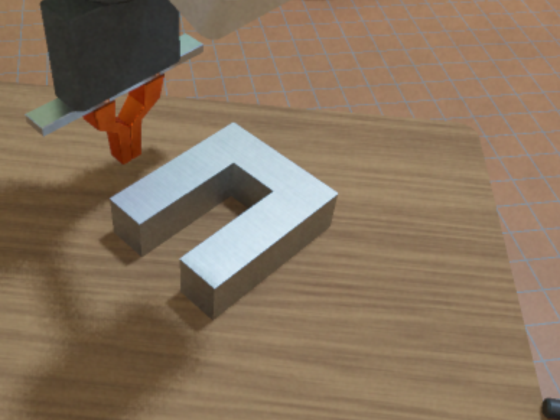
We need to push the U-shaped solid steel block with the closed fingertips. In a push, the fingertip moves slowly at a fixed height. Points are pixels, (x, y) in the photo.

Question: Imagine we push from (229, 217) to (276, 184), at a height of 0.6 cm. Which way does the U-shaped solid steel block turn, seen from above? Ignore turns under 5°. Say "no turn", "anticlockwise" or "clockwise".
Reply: no turn
